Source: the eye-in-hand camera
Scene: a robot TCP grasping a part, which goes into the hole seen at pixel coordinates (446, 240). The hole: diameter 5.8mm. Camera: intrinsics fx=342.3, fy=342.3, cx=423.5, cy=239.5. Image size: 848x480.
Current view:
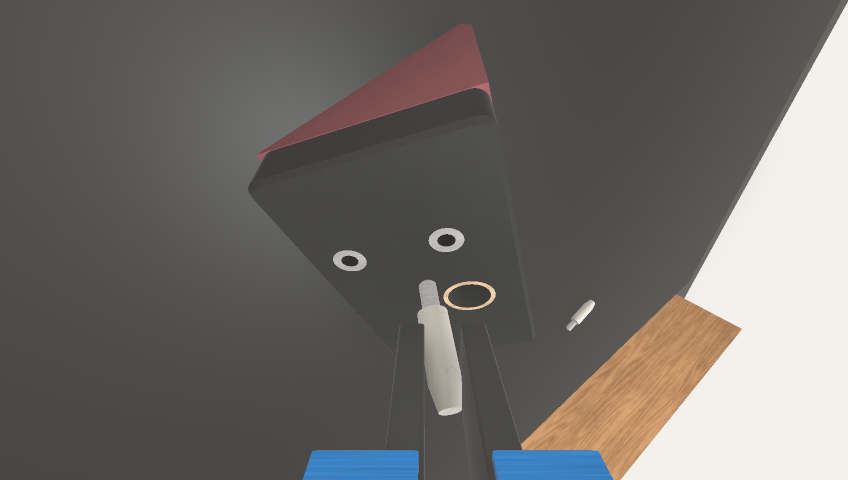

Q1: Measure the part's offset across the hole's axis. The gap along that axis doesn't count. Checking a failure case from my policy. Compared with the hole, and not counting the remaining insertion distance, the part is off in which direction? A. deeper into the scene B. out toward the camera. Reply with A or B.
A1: A

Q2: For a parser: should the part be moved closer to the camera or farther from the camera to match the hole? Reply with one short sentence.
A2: It should be moved closer to the camera.

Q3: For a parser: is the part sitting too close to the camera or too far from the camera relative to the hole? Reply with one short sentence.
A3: It is too far from the camera.

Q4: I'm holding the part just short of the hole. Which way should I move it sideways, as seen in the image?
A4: Right.

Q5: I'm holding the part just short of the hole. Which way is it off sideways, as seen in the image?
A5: Left.

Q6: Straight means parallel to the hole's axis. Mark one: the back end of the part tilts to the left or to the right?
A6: right
